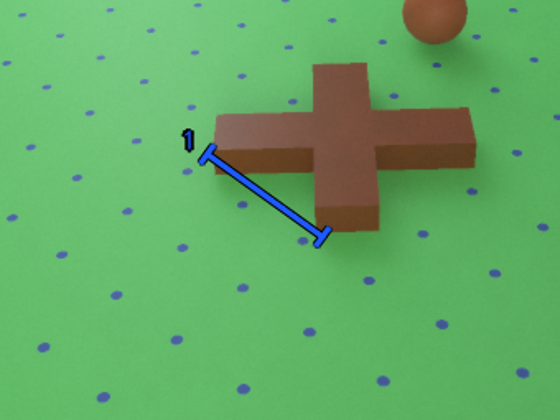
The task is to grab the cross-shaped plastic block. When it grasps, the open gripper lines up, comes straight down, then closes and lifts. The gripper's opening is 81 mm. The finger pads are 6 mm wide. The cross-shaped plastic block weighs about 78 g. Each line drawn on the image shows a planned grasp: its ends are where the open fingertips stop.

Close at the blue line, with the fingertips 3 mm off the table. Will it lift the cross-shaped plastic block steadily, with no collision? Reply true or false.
false
